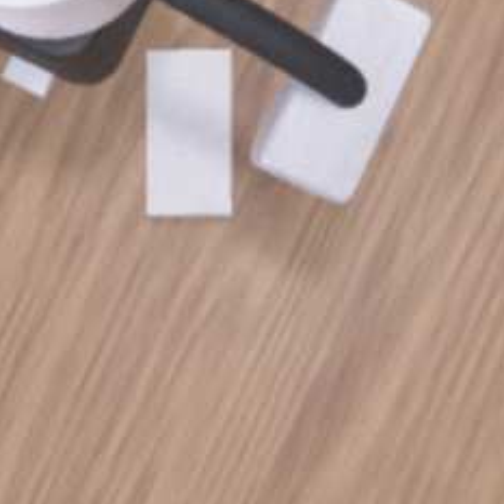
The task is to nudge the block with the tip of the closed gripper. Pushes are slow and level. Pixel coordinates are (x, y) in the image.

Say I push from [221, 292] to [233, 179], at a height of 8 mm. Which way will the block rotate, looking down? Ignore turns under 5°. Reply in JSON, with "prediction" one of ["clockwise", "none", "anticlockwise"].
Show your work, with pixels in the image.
In the image, it goes mostly up.
The center of mass is at [190, 134].
The push's line passes right of the center of mass.
Pushing up, right of the center of mass, turns it counterclockwise.
Answer: {"prediction": "anticlockwise"}
